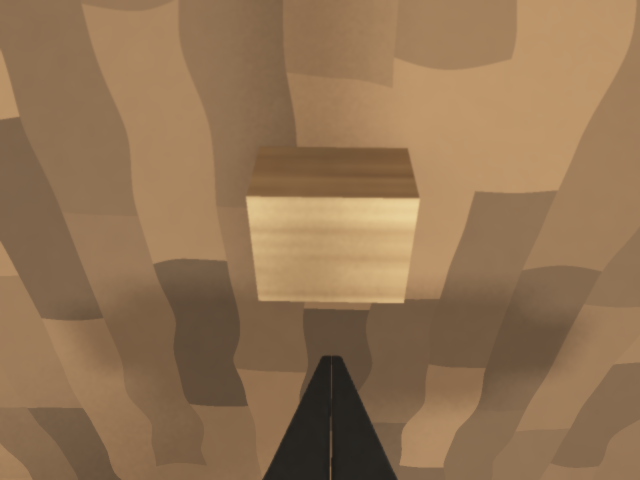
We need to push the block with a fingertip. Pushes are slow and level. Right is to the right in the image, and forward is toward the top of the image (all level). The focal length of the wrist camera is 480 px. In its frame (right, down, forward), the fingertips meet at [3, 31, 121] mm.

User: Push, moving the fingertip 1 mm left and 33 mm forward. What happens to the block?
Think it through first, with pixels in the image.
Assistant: The push goes from [331, 363] to [328, 266].
In the image, it goes mostly up.
The center of mass is at [332, 225]. Projected to the push's height, it's at [331, 233].
The push's line passes through the center of mass.
Pushing up, through the center of mass, slides it with almost no turn.
Answer: It slides along with almost no turn.

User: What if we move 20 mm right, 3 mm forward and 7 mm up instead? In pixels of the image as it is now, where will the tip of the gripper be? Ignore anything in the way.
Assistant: [416, 381]
